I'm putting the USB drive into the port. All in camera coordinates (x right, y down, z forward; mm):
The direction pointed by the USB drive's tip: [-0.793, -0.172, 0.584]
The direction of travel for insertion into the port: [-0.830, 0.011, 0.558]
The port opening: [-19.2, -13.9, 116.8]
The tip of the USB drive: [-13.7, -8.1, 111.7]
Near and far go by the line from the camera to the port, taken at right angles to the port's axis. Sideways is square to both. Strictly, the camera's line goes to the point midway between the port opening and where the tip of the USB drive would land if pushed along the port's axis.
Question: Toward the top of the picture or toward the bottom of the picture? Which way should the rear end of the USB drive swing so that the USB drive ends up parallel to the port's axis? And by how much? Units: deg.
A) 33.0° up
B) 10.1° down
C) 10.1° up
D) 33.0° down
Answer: C
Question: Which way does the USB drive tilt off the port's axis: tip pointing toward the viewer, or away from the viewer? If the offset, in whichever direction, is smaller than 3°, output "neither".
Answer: away
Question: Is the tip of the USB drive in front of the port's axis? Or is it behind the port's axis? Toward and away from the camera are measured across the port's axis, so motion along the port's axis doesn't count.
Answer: in front
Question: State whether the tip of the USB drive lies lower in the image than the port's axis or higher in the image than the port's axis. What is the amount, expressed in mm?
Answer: lower, 5.7 mm
